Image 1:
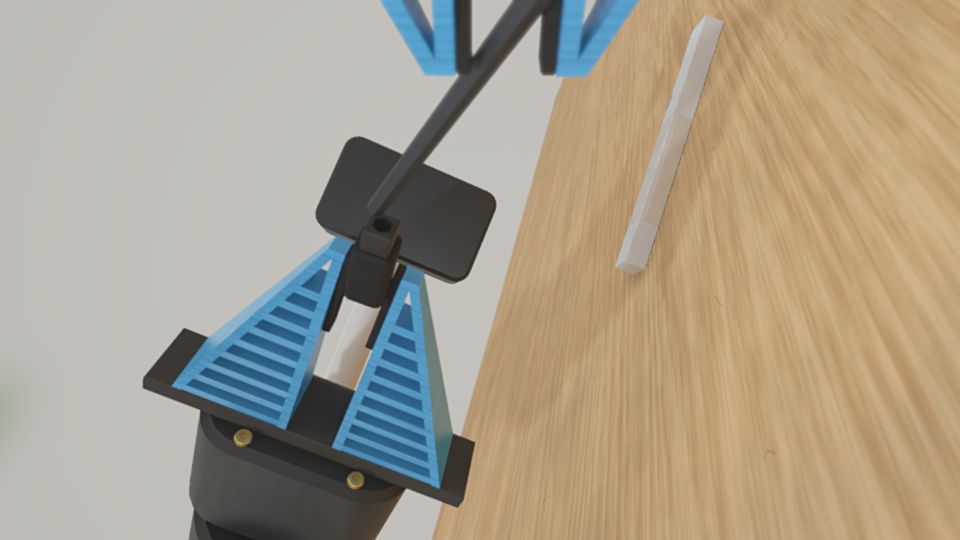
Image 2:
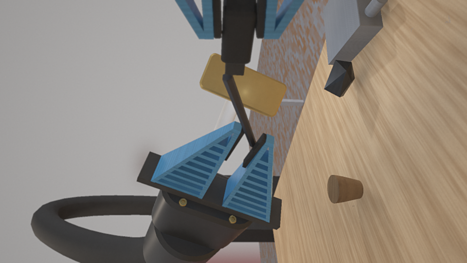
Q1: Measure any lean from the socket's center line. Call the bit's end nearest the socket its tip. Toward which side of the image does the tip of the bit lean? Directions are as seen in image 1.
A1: Left

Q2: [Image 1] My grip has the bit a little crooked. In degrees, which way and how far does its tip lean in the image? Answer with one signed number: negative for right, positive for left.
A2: 13°

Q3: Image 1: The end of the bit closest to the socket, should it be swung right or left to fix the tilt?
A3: It should be swung right.

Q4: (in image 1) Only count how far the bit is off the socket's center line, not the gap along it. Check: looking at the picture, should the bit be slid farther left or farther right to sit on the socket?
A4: Farther right

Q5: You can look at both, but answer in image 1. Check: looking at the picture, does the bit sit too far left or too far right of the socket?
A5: Too far left

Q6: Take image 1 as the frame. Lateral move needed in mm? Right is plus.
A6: 2.2 mm

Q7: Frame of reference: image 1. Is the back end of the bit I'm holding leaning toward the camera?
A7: Yes.

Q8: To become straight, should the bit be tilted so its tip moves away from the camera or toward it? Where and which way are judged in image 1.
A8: It should be tilted so its tip moves toward the camera.

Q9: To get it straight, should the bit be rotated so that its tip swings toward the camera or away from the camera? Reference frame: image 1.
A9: Toward the camera

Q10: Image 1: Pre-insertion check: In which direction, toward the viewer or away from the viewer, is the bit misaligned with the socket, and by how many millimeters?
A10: Away from the viewer, 0.9 mm

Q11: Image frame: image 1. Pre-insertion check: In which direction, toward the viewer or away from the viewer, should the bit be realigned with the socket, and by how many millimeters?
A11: Toward the viewer, 0.9 mm
